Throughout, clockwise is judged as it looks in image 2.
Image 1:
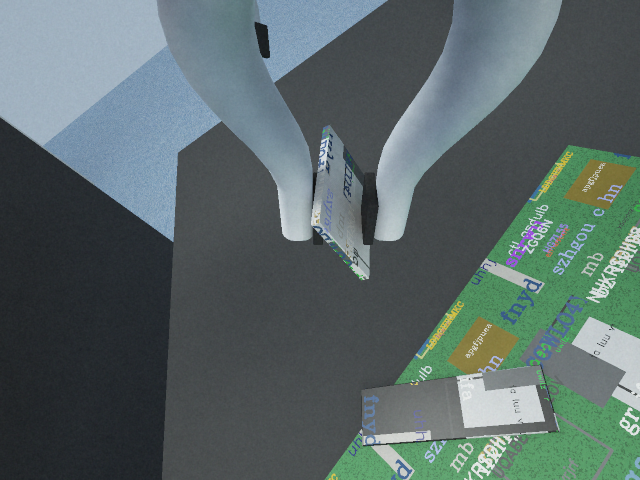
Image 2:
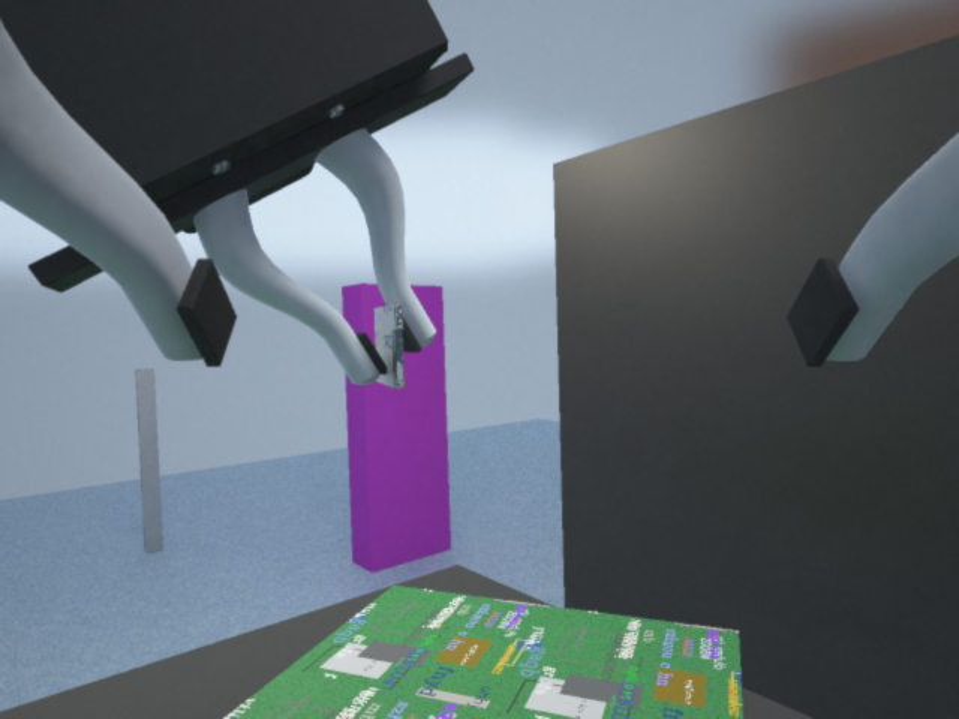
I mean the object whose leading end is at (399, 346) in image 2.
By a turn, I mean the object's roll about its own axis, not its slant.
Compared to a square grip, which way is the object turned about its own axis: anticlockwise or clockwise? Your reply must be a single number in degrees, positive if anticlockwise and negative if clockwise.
-31
